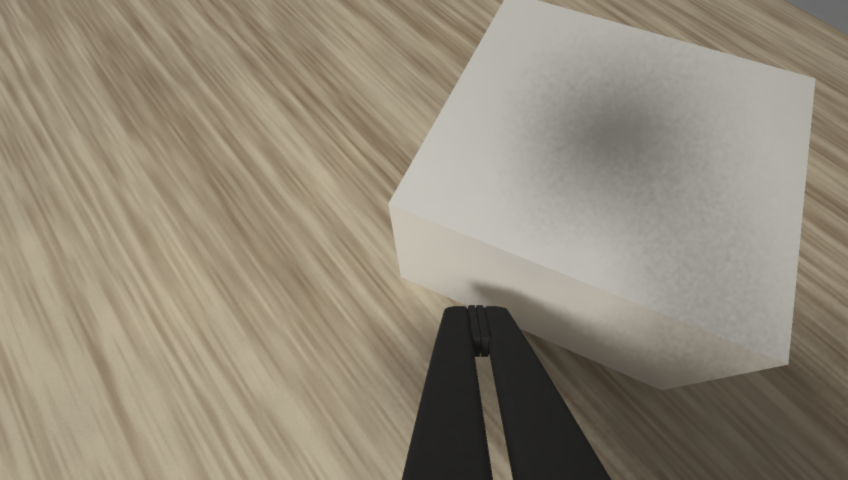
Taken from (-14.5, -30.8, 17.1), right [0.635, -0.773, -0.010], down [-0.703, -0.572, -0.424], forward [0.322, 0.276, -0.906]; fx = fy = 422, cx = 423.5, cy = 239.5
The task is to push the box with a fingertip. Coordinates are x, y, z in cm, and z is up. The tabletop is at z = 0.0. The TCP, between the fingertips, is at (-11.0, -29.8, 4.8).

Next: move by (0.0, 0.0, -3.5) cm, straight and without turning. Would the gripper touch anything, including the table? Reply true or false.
false

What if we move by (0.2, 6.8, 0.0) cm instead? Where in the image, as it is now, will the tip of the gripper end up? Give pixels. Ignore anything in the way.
(317, 186)

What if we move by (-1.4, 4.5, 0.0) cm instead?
(334, 257)
